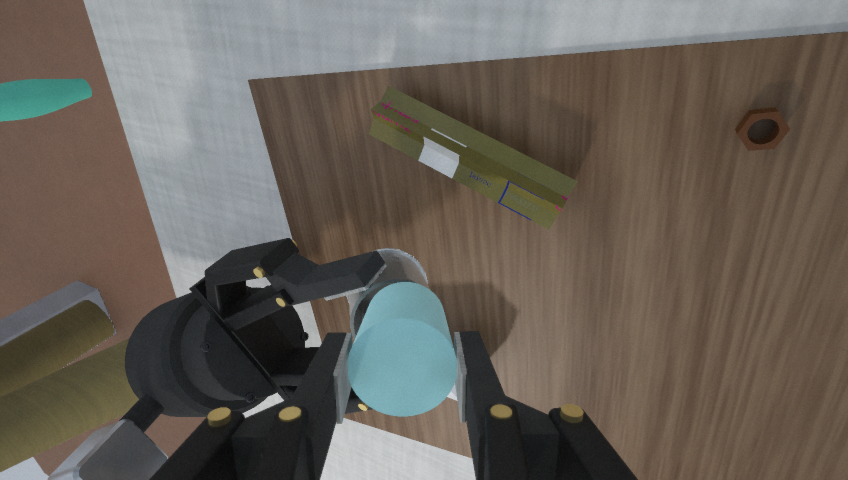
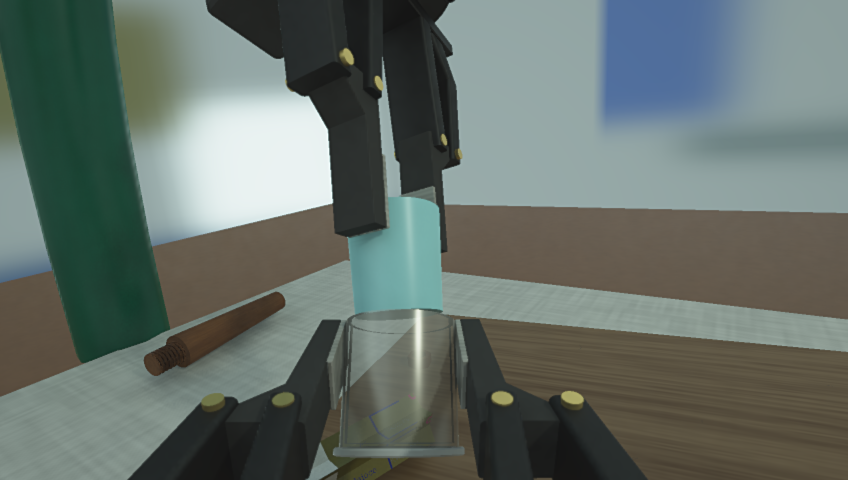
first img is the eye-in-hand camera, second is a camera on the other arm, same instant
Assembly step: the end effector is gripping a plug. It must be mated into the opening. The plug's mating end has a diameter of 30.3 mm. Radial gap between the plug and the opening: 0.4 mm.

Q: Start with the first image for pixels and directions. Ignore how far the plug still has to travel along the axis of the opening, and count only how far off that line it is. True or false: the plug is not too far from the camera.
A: True
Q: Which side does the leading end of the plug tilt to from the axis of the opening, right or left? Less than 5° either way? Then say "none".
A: Right
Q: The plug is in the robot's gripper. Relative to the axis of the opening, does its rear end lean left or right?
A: Left
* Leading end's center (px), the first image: (405, 318)
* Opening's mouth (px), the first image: (395, 322)
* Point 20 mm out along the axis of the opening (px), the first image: (402, 347)
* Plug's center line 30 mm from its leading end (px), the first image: (402, 360)
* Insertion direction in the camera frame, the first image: [-0.16, -0.27, 0.95]
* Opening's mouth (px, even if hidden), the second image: (400, 322)
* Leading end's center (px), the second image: (399, 314)
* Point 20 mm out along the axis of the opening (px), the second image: (401, 263)
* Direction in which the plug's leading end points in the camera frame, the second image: [0.08, 0.97, -0.25]
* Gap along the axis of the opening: 4 mm
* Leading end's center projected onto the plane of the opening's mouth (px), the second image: (399, 325)
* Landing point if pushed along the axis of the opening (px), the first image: (404, 314)
